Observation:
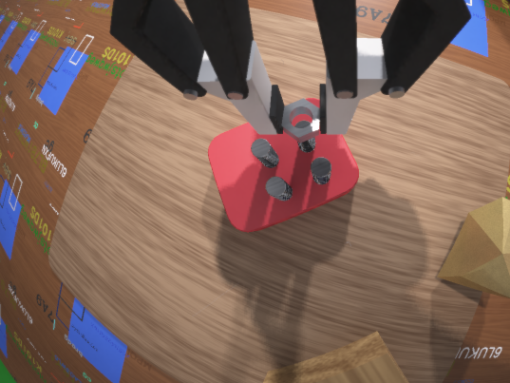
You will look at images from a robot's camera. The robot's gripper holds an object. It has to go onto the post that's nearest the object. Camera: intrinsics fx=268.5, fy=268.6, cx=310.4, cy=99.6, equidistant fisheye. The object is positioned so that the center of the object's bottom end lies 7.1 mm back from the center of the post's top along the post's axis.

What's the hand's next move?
It's lined up and straight, so push it straight on.
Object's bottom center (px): (302, 124)
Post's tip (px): (303, 129)
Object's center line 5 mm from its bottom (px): (301, 120)
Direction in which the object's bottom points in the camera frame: [0.05, 0.43, 0.90]
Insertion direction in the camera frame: [0.05, 0.43, 0.90]
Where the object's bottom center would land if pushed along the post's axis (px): (303, 129)
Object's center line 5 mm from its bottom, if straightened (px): (301, 120)
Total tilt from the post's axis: 0 degrees
